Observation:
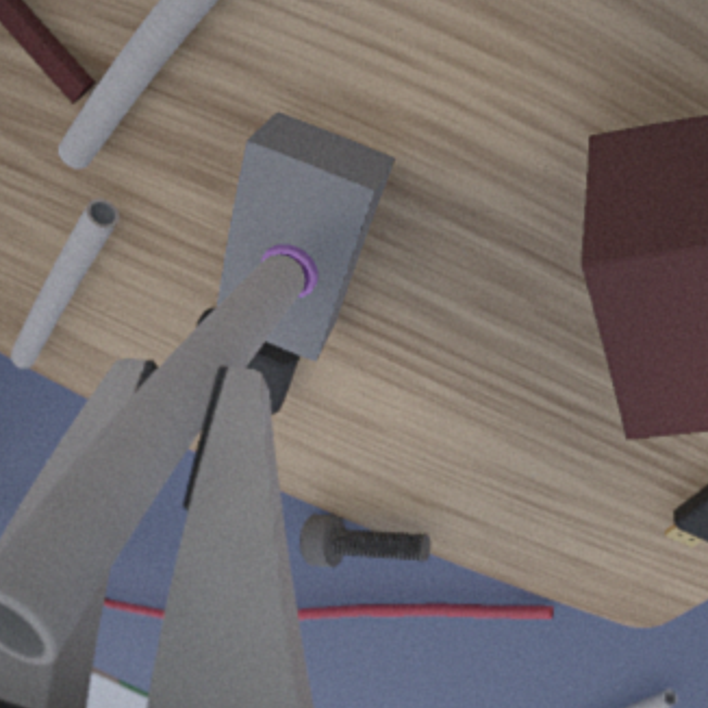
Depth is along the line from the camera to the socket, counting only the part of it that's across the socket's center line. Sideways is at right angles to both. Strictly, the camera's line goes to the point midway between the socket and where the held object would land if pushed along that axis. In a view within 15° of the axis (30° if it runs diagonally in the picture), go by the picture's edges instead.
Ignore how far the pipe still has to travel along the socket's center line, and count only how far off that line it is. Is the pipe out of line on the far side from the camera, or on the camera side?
On the camera side, 13.1 mm.

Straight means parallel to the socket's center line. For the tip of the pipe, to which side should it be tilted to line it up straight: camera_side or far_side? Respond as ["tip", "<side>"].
["tip", "camera_side"]
